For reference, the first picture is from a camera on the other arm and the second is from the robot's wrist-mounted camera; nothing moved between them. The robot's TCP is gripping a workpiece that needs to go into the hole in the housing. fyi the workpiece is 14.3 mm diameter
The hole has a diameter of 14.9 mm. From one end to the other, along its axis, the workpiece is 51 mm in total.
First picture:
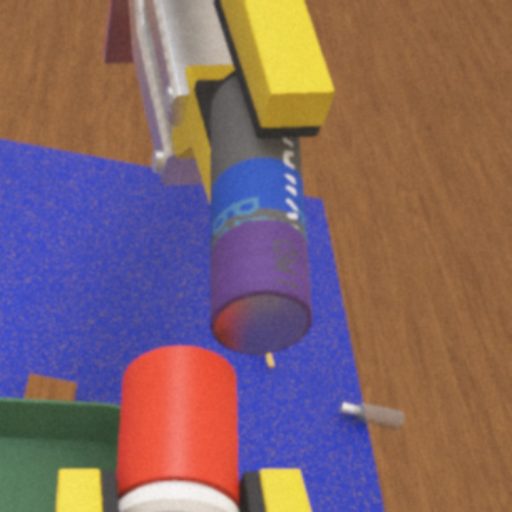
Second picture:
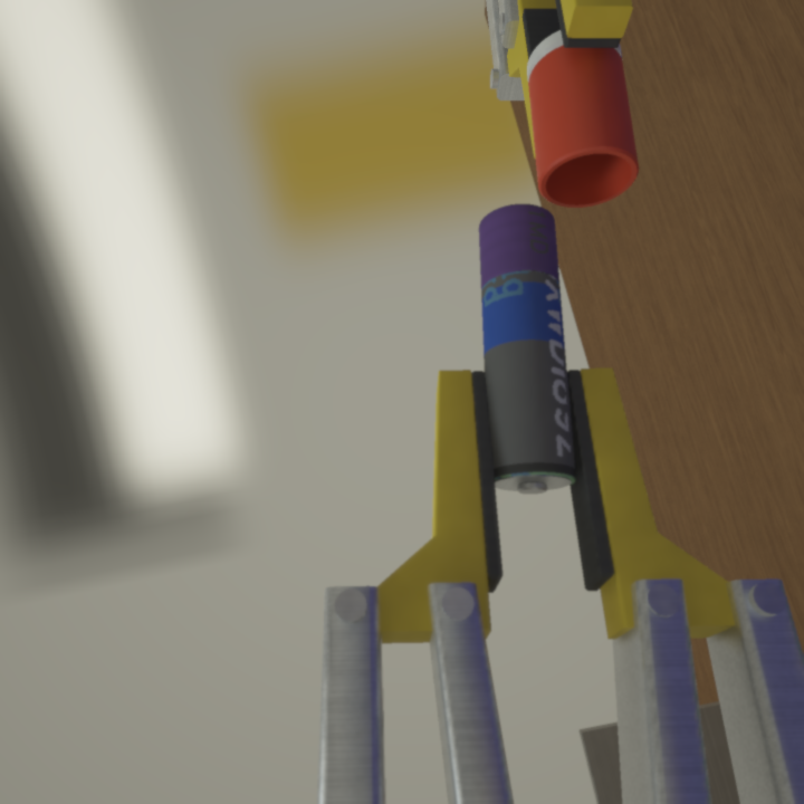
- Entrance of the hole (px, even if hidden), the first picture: (178,380)
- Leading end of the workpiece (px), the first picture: (260,325)
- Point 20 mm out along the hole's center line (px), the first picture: (181,285)
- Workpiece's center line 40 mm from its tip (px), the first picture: (254,139)
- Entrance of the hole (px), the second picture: (588,180)
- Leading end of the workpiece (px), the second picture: (516,224)
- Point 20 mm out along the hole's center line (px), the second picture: (600,281)
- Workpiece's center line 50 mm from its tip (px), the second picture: (531,484)
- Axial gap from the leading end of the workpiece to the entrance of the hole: 2.5 mm
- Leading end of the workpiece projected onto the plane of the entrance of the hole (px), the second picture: (515,212)
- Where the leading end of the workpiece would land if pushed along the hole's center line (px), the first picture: (261,339)

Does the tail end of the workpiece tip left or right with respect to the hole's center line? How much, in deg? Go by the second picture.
Left, 1 deg

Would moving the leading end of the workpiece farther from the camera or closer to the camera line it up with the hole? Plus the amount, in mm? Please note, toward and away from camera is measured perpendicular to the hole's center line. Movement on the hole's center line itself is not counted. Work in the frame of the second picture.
Closer, 6.2 mm

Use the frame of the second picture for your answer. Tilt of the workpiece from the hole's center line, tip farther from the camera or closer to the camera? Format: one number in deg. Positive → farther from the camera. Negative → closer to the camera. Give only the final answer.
1
